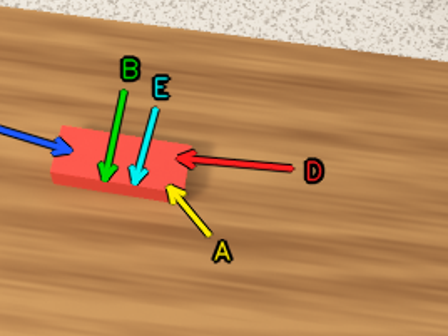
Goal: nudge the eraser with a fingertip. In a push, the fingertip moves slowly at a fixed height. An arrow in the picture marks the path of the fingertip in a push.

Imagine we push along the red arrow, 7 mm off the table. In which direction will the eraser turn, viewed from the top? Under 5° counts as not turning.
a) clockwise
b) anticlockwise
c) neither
c
